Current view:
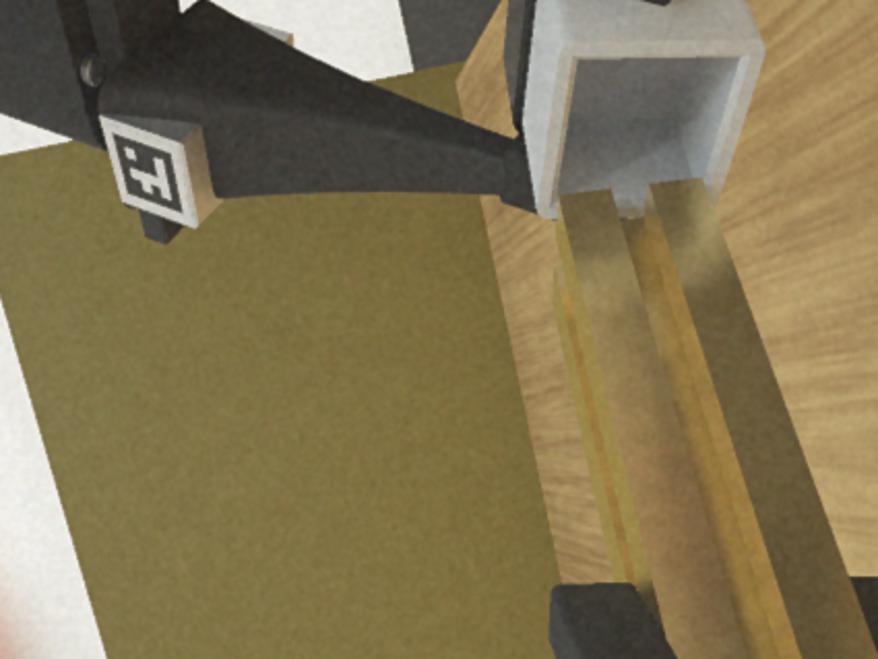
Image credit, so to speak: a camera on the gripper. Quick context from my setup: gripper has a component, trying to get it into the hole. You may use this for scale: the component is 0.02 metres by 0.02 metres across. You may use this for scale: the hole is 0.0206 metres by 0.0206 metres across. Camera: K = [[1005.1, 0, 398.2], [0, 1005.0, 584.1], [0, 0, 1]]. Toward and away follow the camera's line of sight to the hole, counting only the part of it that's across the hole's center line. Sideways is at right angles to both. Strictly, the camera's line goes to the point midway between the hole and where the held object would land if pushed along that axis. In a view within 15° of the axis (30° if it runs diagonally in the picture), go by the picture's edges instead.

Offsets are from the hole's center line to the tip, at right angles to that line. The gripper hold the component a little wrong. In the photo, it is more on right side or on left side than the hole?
Left side
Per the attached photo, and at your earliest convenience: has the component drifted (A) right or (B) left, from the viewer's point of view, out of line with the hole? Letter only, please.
B
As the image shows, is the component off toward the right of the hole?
No
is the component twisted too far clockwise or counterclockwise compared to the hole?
counterclockwise
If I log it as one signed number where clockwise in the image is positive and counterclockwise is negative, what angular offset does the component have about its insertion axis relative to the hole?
-5°
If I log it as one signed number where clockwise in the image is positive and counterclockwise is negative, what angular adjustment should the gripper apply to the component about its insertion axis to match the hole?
5°
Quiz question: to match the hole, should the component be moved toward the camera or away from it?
Toward it
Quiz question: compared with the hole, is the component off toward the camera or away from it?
Away from it
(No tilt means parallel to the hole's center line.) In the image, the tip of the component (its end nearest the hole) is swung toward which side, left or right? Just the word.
left
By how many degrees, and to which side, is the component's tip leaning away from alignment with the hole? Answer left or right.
2 degrees, left
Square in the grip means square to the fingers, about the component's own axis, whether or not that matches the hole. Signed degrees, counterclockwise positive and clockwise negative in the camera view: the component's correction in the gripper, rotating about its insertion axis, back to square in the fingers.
-5°
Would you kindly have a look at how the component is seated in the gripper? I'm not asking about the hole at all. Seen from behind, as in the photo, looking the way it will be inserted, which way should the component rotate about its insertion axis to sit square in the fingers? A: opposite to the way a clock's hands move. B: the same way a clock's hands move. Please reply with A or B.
B
